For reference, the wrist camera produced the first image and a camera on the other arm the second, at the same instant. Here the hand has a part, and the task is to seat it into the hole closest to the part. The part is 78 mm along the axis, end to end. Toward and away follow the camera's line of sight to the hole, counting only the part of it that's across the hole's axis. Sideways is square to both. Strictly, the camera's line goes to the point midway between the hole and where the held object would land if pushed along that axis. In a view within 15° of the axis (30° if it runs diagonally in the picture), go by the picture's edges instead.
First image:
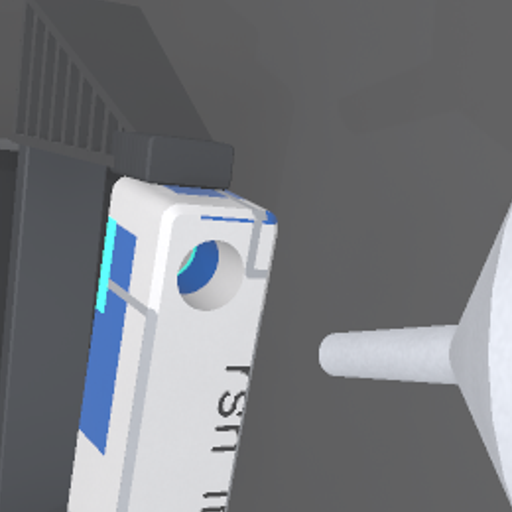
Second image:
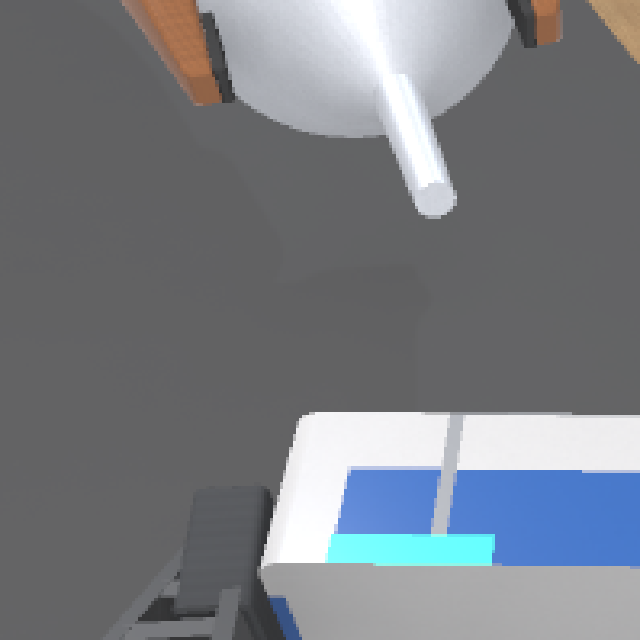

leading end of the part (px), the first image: [336, 354]
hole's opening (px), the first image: [211, 275]
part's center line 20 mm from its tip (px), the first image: [422, 354]
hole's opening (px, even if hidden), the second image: [409, 460]
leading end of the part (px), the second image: [435, 200]
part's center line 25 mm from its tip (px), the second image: [402, 111]
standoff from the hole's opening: 48 mm
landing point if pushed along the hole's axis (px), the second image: [387, 440]
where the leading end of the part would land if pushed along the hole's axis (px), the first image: [193, 263]

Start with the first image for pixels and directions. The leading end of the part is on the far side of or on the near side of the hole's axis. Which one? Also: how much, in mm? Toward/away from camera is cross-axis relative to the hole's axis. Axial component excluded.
4 mm to the near side

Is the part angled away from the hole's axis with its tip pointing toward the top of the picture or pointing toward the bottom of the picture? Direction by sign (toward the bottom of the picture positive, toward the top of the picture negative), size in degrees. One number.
+17.9

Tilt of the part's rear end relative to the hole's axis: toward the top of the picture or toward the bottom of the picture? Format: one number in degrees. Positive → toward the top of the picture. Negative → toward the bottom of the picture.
+17.9

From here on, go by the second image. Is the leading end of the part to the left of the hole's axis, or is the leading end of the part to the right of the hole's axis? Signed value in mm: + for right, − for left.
-3

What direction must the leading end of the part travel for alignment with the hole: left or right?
right
